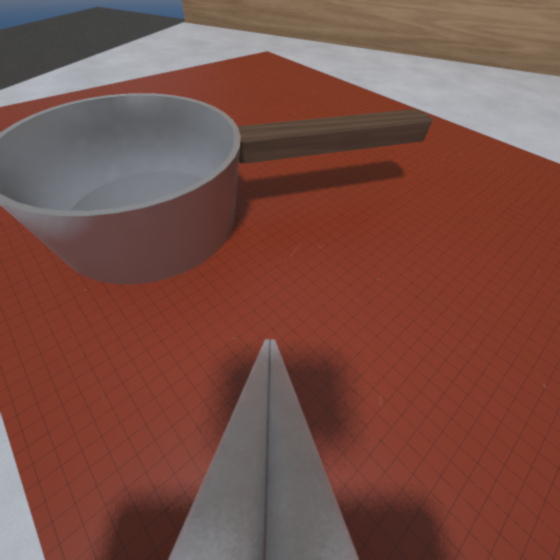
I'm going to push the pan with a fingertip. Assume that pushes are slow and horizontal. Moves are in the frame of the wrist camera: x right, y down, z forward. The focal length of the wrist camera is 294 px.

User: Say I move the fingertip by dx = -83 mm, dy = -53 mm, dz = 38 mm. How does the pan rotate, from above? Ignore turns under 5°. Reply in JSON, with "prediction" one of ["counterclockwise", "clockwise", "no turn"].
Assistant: {"prediction": "clockwise"}

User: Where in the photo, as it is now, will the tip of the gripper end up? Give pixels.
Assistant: (139, 247)

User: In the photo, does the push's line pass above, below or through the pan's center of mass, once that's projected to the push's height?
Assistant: Below it
